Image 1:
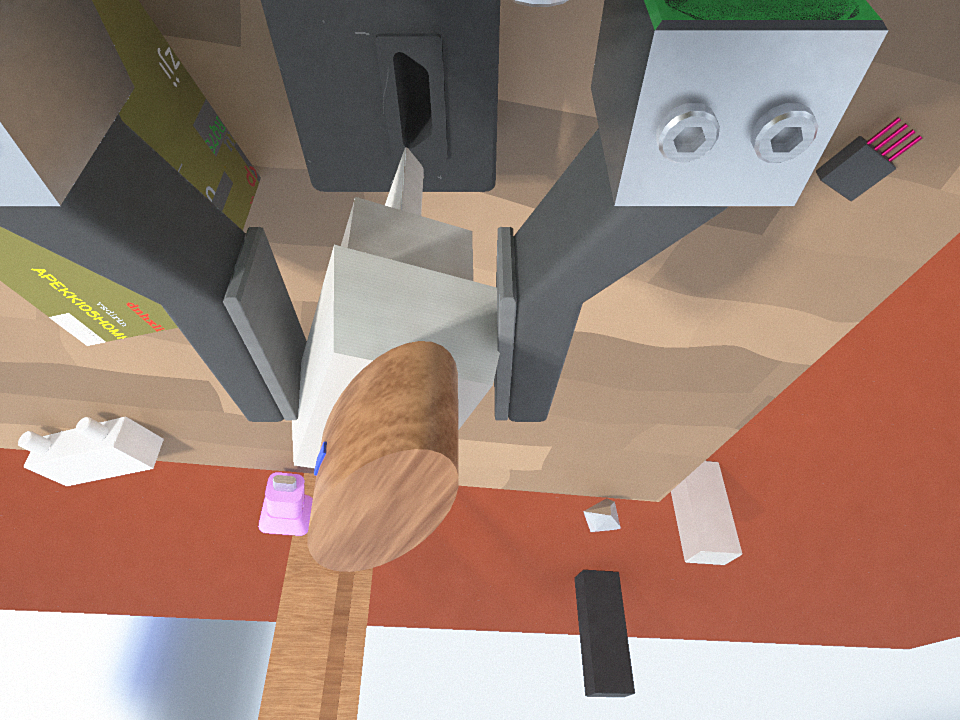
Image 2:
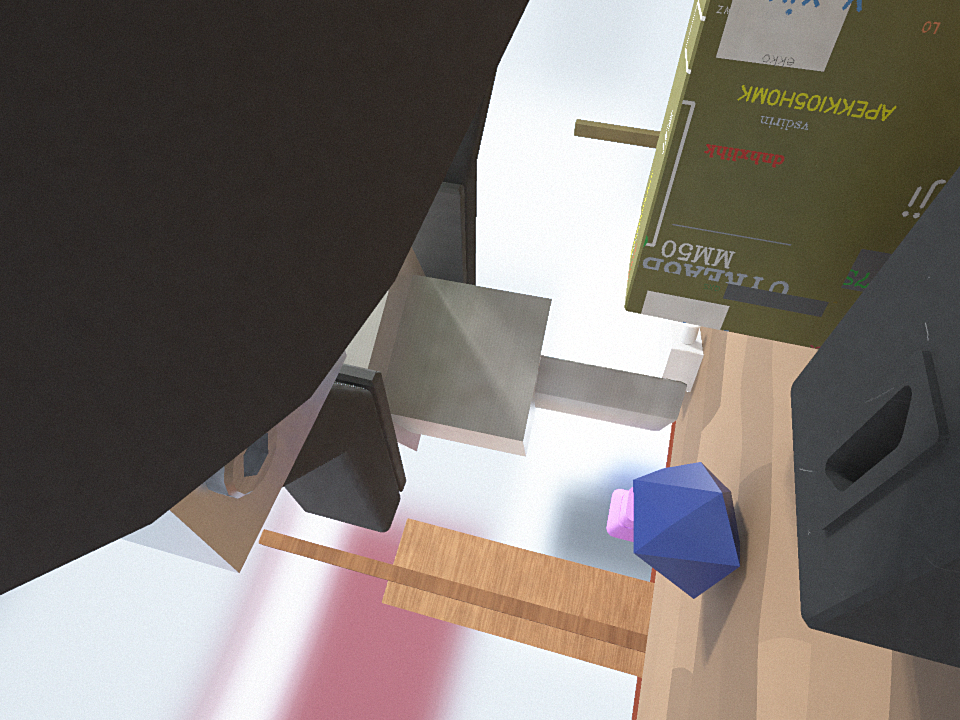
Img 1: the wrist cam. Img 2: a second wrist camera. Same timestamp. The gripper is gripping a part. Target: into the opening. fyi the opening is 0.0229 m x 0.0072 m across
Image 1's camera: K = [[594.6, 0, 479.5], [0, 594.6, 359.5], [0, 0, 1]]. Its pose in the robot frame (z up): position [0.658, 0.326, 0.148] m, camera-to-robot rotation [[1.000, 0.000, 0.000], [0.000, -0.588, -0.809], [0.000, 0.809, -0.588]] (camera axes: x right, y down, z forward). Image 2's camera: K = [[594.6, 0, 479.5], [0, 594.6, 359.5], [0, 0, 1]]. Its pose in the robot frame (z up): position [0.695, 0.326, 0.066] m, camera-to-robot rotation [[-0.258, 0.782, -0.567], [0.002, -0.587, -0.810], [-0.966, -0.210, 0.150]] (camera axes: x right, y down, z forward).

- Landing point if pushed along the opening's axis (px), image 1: (411, 116)
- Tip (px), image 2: (669, 411)
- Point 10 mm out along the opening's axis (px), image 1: (411, 129)
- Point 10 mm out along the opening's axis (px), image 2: (789, 431)
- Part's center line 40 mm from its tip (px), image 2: (414, 361)
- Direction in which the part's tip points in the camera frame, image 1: [-0.02, -0.81, 0.58]
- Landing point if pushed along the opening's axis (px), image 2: (853, 451)
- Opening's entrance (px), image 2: (865, 447)
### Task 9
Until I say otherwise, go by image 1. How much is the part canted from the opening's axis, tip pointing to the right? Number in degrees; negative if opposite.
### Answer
-1
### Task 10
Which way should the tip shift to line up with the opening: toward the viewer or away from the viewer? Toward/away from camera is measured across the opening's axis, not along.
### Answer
Toward
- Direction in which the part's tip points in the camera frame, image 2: [0.97, 0.19, -0.14]
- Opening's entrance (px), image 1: (414, 103)
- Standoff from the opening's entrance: 26.0 mm
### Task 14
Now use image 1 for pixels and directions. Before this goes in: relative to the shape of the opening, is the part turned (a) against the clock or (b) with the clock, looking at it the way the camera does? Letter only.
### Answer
b
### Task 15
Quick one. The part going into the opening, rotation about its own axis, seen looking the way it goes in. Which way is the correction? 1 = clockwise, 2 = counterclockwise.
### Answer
2
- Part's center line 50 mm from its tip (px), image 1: (385, 401)
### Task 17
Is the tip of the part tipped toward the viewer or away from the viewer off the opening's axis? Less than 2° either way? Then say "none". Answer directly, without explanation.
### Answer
none
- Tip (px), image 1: (402, 189)
